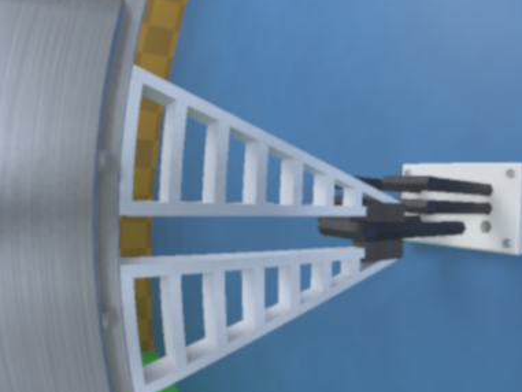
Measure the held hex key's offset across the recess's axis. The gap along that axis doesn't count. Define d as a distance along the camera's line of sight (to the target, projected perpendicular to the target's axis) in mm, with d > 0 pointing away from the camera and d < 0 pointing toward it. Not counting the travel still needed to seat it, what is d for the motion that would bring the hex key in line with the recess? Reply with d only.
1.5
